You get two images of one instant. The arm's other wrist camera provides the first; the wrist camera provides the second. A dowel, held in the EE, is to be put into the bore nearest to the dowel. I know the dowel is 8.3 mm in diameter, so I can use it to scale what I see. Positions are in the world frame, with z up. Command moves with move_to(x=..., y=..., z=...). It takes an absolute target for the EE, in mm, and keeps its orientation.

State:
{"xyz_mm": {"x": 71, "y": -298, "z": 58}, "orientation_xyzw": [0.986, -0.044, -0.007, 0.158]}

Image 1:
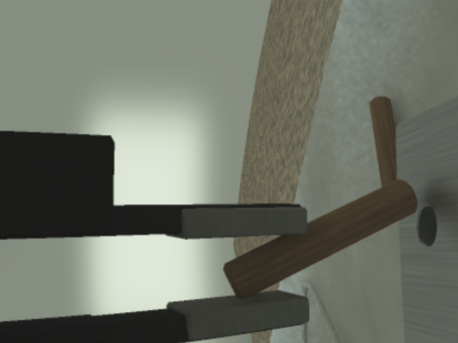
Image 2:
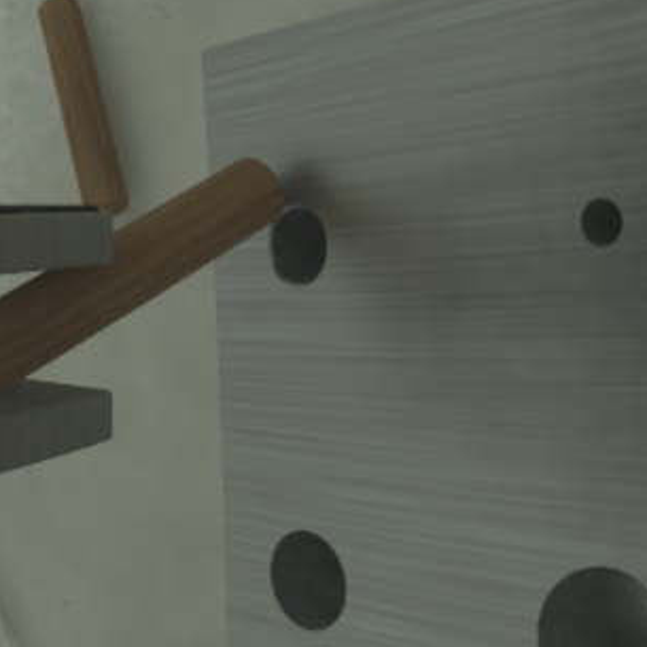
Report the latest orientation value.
[0.986, -0.044, -0.007, 0.158]

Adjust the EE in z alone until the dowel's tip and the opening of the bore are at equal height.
move_to(x=71, y=-298, z=55)
